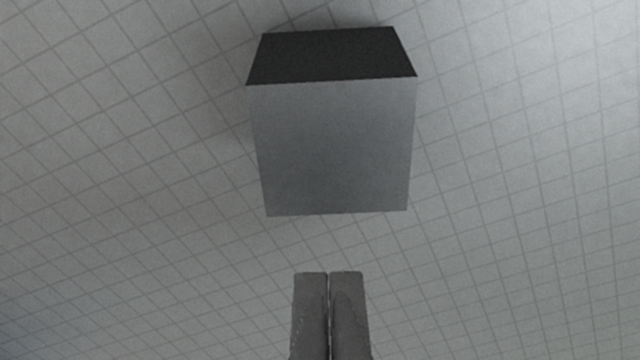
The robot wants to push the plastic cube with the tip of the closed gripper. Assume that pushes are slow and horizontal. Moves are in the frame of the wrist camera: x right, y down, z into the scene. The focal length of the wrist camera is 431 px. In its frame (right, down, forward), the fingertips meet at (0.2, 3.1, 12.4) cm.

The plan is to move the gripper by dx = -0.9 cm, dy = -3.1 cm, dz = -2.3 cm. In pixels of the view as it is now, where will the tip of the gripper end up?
(294, 177)

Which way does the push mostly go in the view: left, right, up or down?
up

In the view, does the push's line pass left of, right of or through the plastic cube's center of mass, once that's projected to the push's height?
Left of it

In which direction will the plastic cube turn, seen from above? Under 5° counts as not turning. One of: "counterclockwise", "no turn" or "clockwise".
clockwise

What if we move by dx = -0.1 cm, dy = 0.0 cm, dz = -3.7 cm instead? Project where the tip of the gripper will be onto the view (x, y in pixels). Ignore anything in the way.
(325, 333)

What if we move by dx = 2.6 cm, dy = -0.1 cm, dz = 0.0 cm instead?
(418, 285)

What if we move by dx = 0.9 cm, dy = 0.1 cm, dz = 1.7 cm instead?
(353, 277)

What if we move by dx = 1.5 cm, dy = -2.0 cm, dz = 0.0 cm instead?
(380, 219)
